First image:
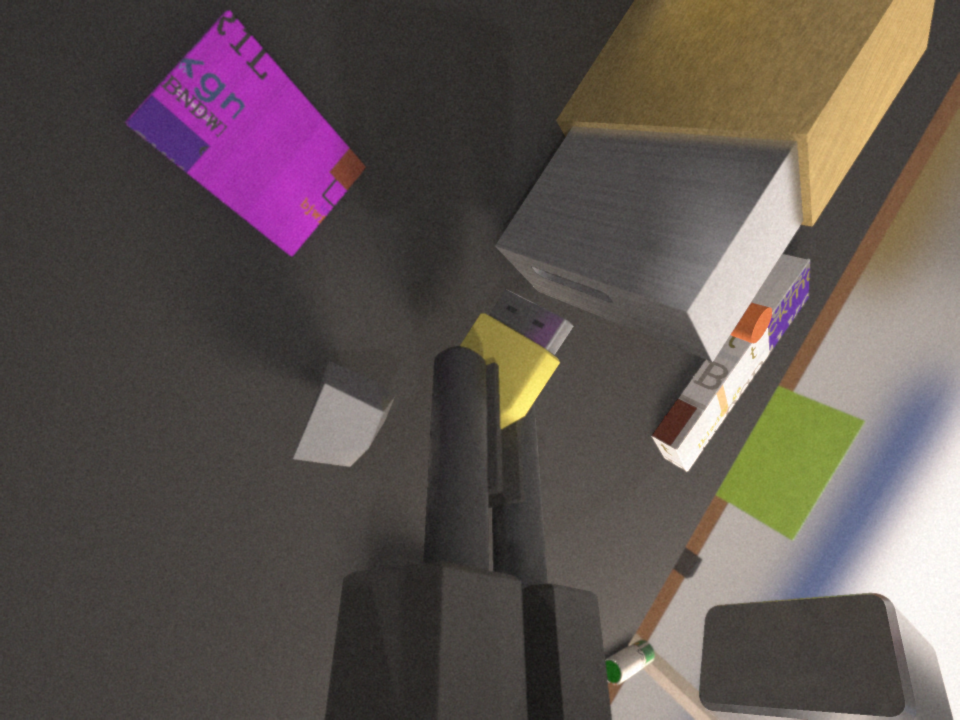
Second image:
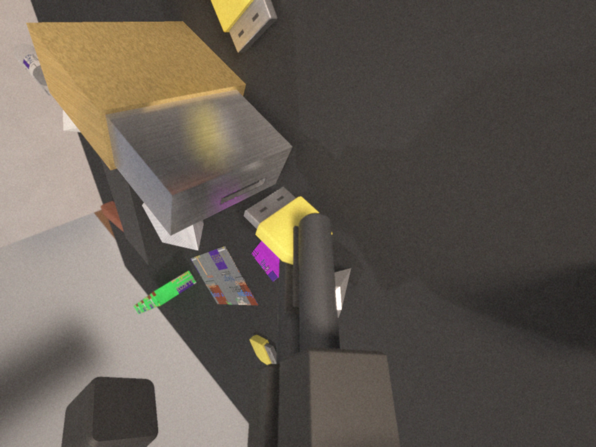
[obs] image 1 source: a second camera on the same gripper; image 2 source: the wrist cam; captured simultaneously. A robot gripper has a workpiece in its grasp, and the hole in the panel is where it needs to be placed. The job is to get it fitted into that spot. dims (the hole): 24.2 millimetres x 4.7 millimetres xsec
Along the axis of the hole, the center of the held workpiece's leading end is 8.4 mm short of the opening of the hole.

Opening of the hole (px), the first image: (569, 283)
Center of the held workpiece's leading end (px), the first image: (537, 306)
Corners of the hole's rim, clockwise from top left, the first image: (530, 266), (605, 293), (613, 303), (539, 275)
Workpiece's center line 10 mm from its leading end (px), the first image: (516, 339)
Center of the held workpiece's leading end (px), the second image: (264, 200)
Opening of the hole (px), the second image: (243, 190)
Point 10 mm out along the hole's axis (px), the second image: (259, 207)
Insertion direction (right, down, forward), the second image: [-0.66, -0.72, 0.19]
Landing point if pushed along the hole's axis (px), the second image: (252, 186)
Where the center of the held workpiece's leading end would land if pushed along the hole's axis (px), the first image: (555, 278)
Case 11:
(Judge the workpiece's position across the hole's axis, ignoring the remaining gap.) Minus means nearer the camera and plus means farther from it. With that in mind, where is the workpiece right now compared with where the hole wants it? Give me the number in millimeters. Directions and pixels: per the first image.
+2.8 mm
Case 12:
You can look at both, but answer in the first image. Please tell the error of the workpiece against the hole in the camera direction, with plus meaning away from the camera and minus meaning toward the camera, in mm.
+2.8 mm
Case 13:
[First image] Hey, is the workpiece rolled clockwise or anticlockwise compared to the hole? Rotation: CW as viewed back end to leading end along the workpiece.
Anticlockwise
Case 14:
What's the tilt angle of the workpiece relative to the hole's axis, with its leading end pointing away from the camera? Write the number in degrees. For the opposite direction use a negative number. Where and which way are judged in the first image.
-4.2
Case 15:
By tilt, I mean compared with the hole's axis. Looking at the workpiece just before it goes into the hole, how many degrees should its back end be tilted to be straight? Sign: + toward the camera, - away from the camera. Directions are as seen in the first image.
+4.2°
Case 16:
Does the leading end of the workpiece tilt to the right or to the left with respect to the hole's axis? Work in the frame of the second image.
Left
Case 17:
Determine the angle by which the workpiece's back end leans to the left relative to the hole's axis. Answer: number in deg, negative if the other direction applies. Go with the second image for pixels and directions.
-4.1
